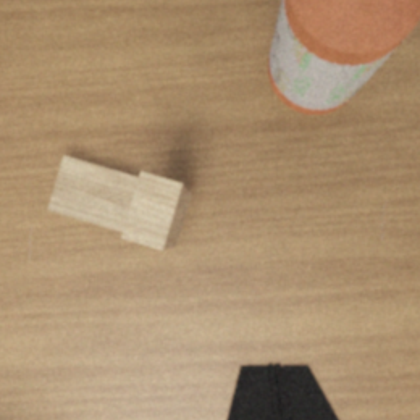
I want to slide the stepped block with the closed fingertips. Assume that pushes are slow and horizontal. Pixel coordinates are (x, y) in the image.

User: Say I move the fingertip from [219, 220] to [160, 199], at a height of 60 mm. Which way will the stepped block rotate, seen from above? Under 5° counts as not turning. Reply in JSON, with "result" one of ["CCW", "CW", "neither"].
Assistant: {"result": "CCW"}
